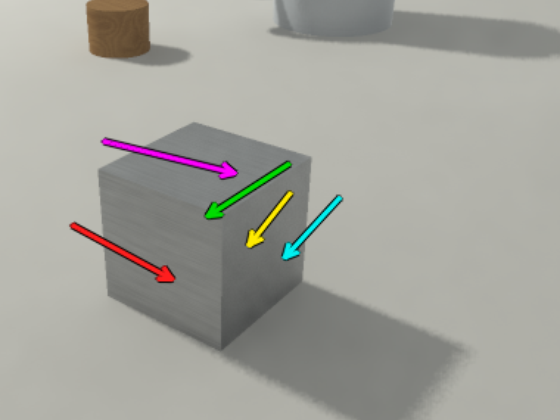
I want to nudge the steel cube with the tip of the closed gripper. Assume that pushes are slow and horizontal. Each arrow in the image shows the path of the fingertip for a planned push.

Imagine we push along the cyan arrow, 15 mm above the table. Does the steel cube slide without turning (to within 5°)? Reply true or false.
false
